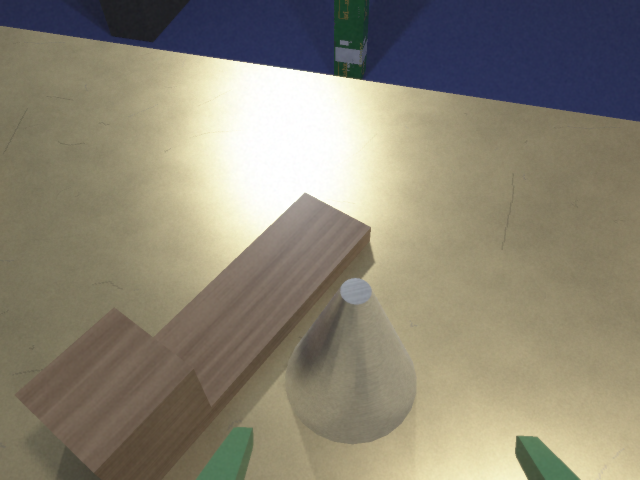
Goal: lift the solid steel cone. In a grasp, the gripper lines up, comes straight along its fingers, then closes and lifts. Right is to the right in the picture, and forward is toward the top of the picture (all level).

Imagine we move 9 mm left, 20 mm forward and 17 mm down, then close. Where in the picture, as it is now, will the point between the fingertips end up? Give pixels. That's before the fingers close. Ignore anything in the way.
[349, 397]

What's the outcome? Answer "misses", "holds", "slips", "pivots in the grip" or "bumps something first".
misses
